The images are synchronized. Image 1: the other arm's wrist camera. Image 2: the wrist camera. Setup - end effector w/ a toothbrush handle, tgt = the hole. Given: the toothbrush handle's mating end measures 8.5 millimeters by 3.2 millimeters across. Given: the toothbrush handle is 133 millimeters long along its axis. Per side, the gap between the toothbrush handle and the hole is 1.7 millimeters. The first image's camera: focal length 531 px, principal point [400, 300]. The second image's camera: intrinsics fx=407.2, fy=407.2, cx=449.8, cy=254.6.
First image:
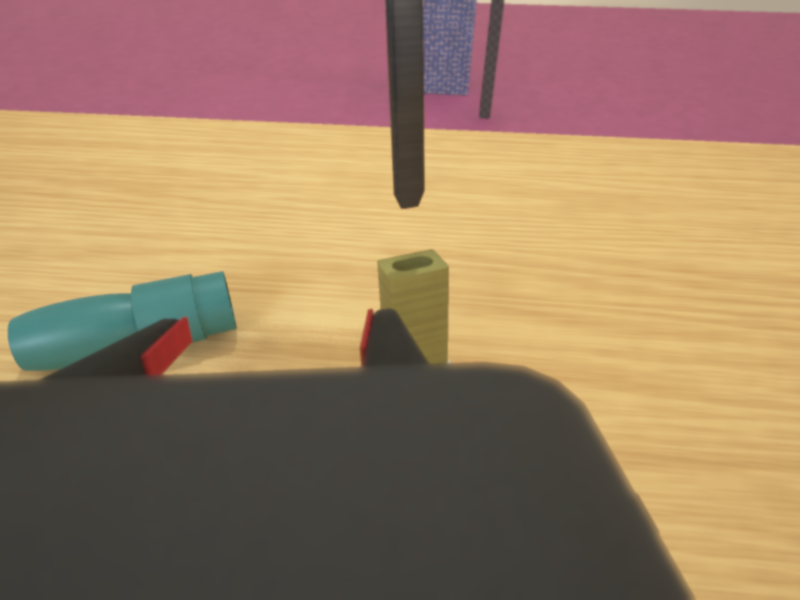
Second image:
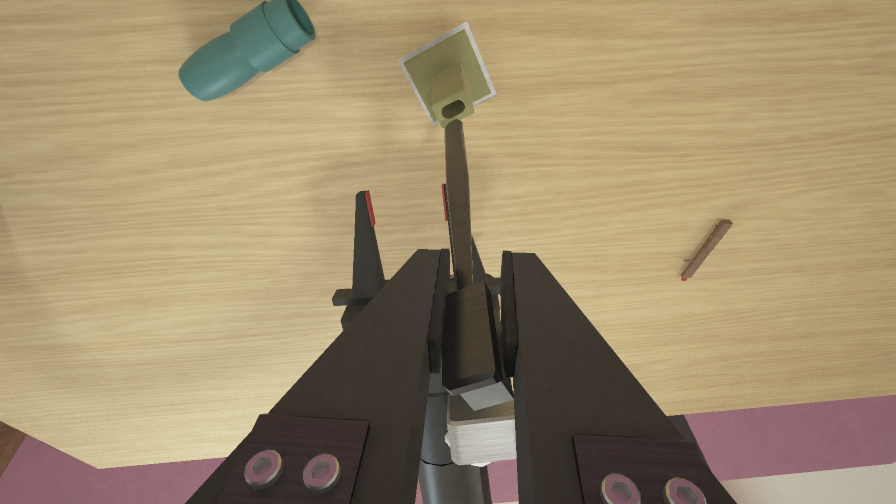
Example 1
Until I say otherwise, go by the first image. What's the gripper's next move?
It's lined up and straight, so push it straight in.
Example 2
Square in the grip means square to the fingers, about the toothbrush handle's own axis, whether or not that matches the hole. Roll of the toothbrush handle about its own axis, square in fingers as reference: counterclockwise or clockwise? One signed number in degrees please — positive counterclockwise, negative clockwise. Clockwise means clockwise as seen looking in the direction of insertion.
+26
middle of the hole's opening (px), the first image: [412, 263]
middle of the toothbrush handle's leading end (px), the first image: [409, 206]
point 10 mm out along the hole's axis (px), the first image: [411, 230]
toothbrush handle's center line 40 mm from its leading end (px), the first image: [405, 36]
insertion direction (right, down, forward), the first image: [0.04, 0.84, 0.54]
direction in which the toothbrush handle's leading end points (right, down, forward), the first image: [0.03, 0.84, 0.54]
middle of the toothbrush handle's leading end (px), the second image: [453, 122]
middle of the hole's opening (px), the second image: [453, 109]
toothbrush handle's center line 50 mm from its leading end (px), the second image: [457, 177]
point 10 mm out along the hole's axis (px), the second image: [453, 117]
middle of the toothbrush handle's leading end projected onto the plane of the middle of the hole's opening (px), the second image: [452, 109]
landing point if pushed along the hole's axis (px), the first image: [411, 263]
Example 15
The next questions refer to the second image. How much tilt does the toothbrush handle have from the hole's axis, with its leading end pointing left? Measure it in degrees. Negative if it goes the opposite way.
0
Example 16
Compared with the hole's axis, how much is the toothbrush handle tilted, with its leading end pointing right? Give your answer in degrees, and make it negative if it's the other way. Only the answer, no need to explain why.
0
